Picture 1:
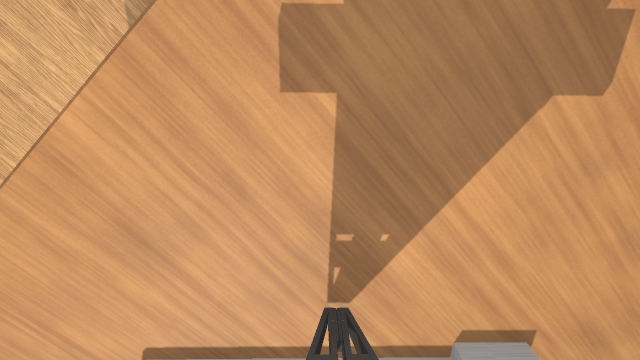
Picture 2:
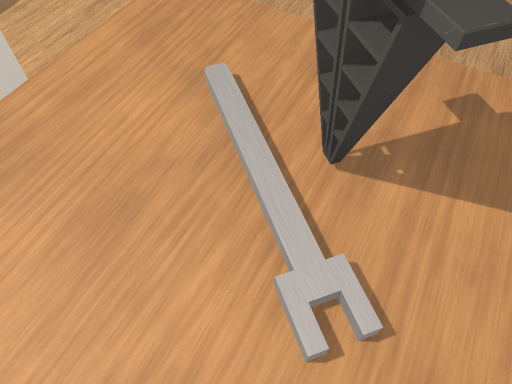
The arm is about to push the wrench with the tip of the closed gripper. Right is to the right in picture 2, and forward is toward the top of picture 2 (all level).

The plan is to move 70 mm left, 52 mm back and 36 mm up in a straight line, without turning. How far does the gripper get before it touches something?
All the way
